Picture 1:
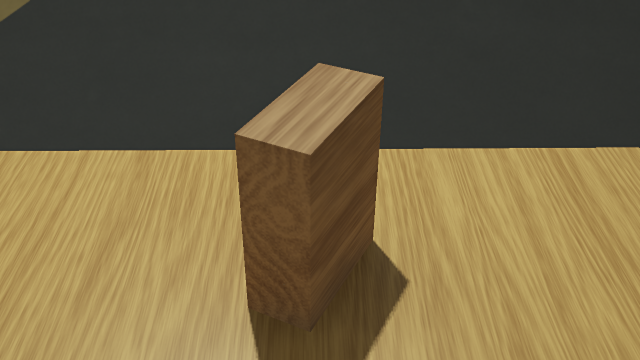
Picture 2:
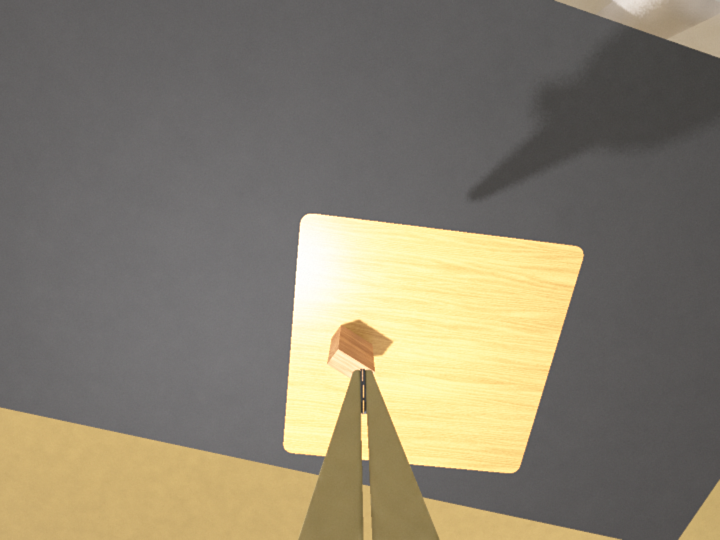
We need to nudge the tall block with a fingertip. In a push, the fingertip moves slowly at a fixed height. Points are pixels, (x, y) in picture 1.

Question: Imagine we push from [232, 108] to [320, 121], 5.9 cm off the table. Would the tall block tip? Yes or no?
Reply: Yes
